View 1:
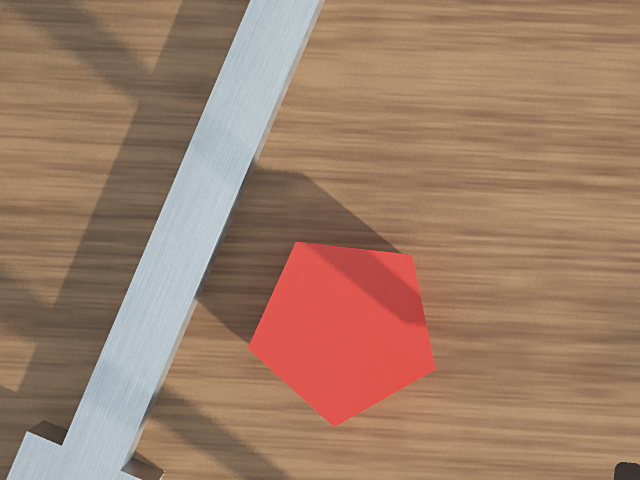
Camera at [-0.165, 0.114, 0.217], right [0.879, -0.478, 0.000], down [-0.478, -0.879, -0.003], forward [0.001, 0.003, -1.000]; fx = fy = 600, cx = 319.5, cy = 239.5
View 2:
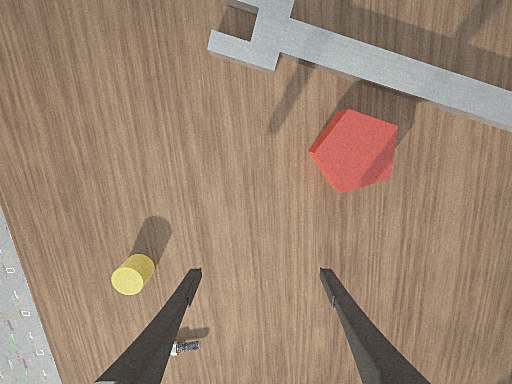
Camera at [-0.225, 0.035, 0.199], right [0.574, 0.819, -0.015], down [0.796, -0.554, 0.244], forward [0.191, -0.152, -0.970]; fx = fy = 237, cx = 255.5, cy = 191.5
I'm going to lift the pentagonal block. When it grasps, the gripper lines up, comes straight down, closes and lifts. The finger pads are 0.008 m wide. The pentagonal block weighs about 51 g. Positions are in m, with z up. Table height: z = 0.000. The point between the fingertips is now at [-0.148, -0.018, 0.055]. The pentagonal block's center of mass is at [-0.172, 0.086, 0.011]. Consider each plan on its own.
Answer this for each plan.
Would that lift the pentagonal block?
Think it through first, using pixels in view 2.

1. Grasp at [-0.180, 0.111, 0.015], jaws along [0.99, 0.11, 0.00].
Open fingertips: [347, 78] and [409, 163]
Their height above the table: 0.015 m
Way in: clear.
The fingers overlap it by 0.008 m from their tips.
They meet a corner or a slope.
That's too steep for friction to hold.
Answer: No

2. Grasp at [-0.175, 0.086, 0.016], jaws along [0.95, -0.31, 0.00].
Open fingertips: [341, 93] and [363, 197]
Their height above the table: 0.016 m
Way in: clear.
The fingers overlap it by 0.007 m from their tips.
Width at the pads: 0.057 m
Once gripped, the pads press on it head-on.
Weight: about 51 g
Center of mass: [352, 151], 0.002 m horizontally from the middle of where it's gripped
The pads can hold that.
Answer: Yes

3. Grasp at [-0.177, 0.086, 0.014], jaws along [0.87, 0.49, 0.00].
Open fingertips: [303, 122] and [395, 168]
Their height above the table: 0.014 m
Way in: clear.
The fingers overlap it by 0.009 m from their tips.
Width at the pads: 0.055 m
Once gripped, the pads press on it about 20° from head-on.
Weight: about 51 g
Center of mass: [352, 151], 0.003 m horizontally from the middle of where it's gripped
The pads can hold that.
Answer: Yes
